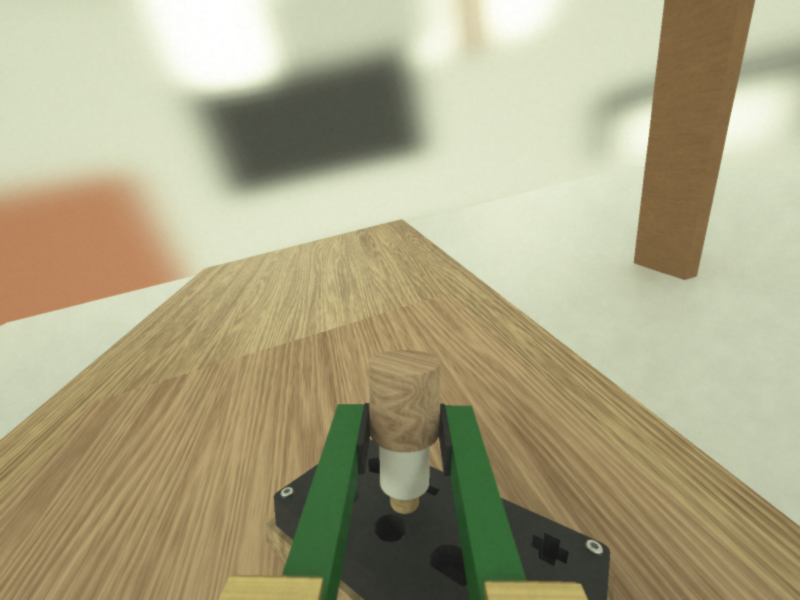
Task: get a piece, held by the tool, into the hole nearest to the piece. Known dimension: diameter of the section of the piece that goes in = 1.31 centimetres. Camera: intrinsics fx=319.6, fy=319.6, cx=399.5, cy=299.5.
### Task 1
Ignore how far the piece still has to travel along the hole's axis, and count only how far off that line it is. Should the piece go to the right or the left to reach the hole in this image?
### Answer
The left

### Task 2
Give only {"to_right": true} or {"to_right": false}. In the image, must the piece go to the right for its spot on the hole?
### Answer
{"to_right": false}

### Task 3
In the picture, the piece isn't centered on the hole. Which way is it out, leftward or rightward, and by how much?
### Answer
Rightward, 6.3 mm

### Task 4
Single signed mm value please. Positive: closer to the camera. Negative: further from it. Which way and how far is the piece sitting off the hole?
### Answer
-6.1

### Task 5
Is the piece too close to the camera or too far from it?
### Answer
Too far
